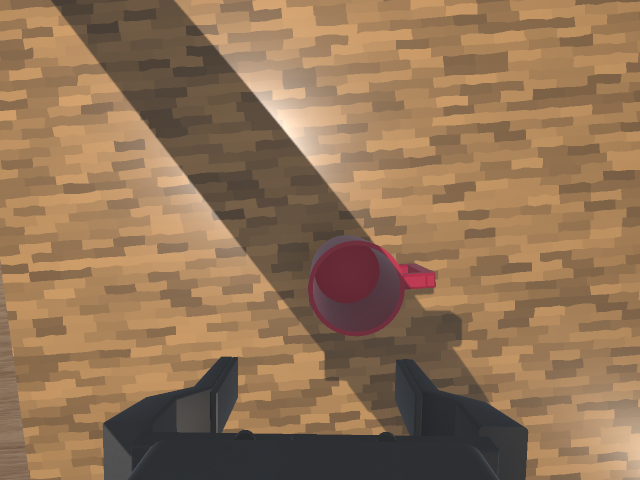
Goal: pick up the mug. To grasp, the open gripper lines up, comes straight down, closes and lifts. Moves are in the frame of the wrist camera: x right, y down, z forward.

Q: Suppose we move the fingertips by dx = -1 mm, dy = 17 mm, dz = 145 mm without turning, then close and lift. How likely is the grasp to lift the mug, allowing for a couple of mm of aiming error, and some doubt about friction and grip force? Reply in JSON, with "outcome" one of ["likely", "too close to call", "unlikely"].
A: {"outcome": "unlikely"}
